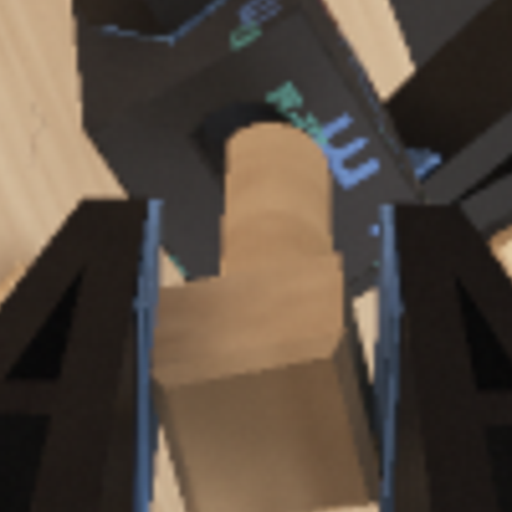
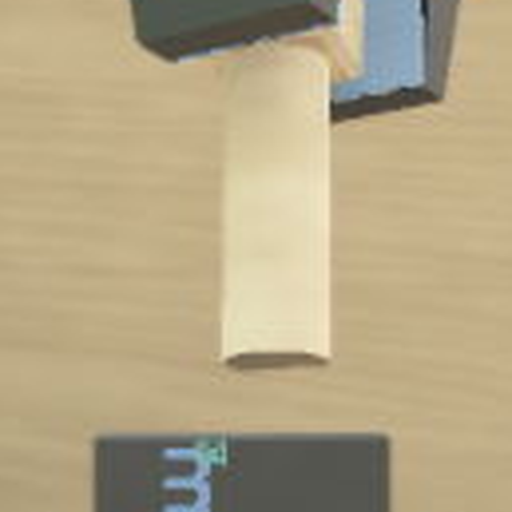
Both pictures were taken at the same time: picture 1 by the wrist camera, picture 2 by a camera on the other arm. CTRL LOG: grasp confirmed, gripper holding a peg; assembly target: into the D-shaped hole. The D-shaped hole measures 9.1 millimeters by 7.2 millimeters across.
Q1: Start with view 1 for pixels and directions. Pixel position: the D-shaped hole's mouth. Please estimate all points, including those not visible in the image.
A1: (244, 157)
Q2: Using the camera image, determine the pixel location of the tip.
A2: (271, 175)
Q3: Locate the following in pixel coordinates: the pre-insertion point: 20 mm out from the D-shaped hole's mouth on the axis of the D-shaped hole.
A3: (273, 259)
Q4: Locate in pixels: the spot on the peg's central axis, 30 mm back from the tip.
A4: (267, 375)
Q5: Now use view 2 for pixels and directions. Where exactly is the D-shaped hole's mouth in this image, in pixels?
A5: (276, 437)
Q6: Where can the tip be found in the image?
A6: (276, 362)
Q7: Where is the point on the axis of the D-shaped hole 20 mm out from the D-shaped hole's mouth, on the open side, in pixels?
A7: (275, 199)
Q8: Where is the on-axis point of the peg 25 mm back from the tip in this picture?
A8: (277, 77)
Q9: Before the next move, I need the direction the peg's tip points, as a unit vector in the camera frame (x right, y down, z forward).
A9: [-0.01, 0.98, -0.20]
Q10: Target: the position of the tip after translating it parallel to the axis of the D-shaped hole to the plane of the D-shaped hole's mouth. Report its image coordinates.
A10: (276, 436)
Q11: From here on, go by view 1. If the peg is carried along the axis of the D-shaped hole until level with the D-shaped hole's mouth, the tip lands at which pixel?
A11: (262, 147)
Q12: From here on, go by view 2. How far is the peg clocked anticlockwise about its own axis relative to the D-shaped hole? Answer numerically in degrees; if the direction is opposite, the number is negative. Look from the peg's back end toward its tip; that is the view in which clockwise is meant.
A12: -18
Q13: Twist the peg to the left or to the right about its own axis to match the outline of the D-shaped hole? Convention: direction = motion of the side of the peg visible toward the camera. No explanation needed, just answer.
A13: Right
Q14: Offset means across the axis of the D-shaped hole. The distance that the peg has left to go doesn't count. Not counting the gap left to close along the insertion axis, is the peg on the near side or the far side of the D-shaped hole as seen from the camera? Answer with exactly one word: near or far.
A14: near
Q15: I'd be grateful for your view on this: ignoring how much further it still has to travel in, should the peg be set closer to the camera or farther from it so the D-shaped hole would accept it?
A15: farther
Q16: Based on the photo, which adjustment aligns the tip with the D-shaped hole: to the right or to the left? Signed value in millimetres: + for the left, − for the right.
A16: 0.0
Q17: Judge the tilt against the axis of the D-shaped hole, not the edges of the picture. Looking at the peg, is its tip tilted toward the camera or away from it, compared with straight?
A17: toward
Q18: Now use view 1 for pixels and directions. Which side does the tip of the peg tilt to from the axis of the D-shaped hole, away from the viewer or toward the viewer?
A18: Toward
